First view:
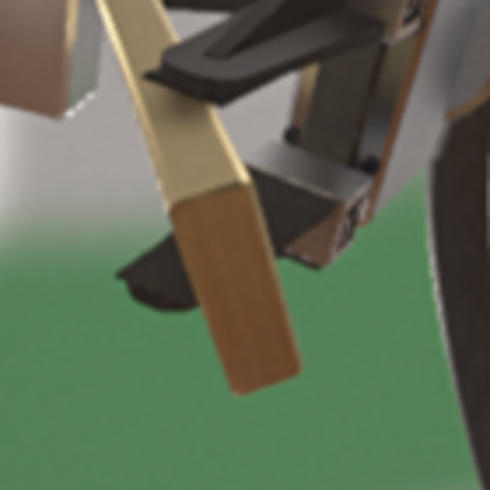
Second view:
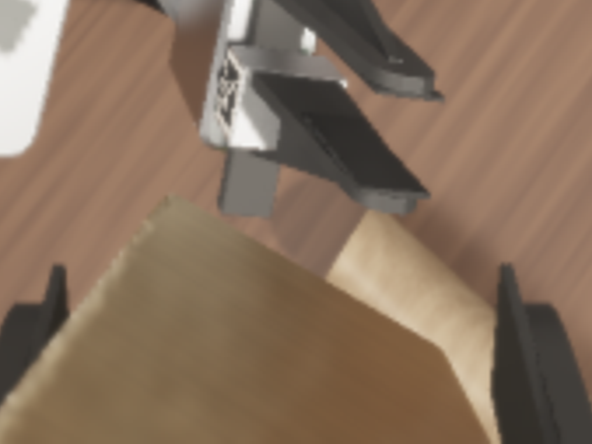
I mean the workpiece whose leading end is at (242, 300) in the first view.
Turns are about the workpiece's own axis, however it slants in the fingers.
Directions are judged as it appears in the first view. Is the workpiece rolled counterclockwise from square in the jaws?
yes

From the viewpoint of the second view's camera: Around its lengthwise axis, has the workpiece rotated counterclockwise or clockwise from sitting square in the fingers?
clockwise

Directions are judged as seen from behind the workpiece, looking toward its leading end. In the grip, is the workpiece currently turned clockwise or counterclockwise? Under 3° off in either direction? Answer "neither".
clockwise
